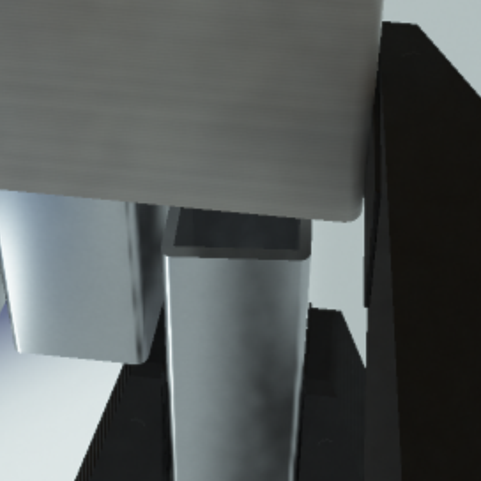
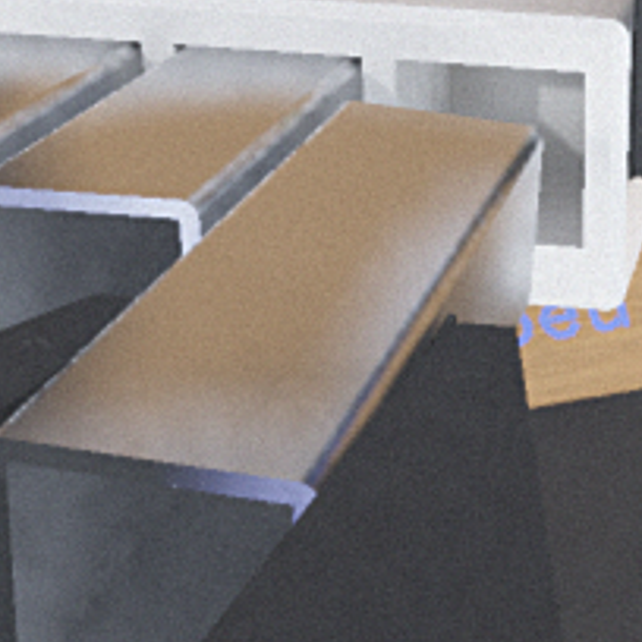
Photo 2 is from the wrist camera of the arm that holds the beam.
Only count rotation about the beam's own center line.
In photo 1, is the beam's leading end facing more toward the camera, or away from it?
toward
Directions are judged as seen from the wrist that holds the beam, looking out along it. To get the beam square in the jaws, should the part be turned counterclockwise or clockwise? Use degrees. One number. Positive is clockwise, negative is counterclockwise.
-4
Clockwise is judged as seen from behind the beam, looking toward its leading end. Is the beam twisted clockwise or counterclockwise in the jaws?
clockwise
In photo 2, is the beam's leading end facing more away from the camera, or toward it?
away
